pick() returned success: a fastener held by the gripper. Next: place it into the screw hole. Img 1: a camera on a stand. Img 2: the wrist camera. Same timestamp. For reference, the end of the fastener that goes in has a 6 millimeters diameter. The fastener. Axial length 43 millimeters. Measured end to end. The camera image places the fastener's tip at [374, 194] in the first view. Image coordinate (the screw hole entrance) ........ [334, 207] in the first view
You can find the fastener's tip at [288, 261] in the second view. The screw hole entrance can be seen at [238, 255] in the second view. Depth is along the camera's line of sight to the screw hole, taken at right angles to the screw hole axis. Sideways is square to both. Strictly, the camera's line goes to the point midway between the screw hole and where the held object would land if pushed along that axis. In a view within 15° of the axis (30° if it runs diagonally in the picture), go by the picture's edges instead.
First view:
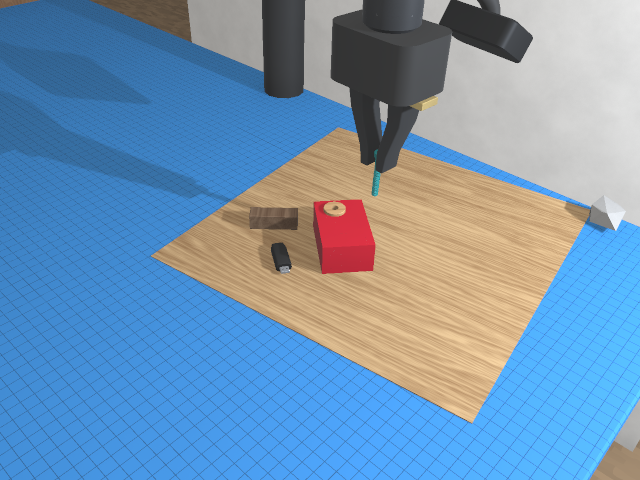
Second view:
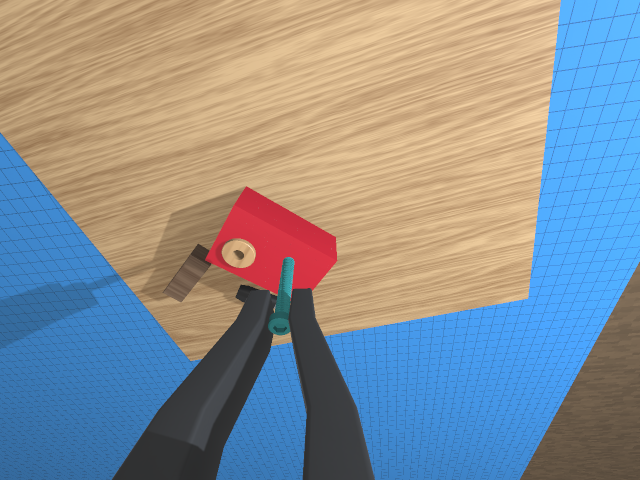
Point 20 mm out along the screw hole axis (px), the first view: [335, 189]
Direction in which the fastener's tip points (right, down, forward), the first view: [-0.05, 0.78, 0.62]
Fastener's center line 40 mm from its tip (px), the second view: [280, 321]
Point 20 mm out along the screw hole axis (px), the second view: [228, 275]
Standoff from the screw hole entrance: 0.0267 m
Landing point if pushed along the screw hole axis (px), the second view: [293, 234]
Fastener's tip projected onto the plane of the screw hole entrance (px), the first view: [372, 219]

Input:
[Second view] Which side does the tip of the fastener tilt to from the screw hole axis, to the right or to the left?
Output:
Left

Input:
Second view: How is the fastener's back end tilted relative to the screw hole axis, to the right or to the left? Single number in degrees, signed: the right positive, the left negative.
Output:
2

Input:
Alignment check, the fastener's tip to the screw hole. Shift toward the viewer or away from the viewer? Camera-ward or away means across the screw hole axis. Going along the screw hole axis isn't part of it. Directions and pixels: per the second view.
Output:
Away

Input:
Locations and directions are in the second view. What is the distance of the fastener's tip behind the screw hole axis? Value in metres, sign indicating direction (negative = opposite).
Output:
-0.0264

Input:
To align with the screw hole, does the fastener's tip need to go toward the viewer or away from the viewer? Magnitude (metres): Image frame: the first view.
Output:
Away, 0.0148 m

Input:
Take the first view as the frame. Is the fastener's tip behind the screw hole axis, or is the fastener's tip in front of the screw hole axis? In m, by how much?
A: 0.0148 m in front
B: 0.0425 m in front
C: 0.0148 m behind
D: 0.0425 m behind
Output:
A
